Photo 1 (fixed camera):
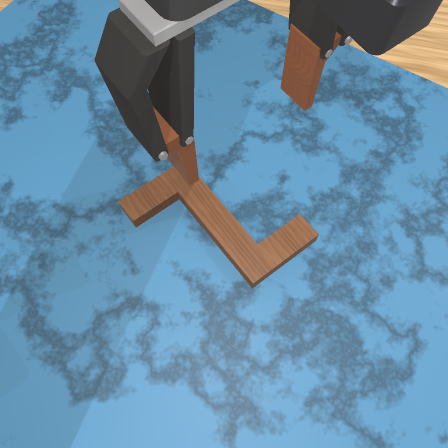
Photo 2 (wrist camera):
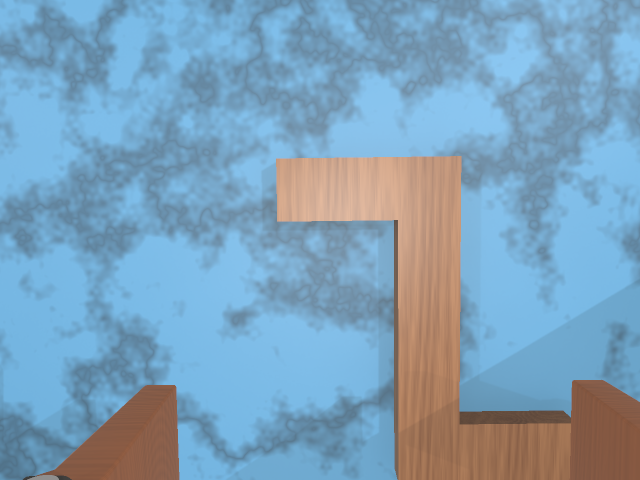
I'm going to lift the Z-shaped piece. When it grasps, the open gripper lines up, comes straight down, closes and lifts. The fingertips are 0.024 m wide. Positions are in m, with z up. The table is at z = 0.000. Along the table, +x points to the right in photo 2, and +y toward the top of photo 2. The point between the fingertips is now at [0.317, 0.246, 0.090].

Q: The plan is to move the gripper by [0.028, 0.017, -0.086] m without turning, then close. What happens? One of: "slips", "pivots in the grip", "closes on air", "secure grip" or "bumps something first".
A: secure grip

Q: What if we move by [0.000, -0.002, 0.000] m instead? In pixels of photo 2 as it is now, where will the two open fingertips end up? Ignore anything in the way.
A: [178, 451] and [570, 447]
